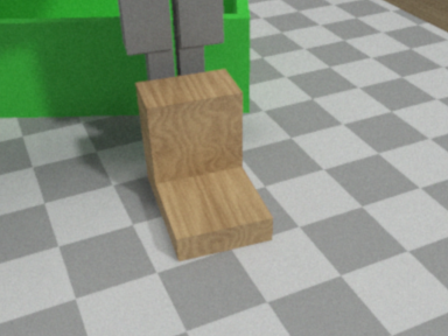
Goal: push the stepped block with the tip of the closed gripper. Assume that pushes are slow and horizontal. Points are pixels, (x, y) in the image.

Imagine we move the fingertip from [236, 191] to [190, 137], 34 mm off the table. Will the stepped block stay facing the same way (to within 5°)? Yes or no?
Yes
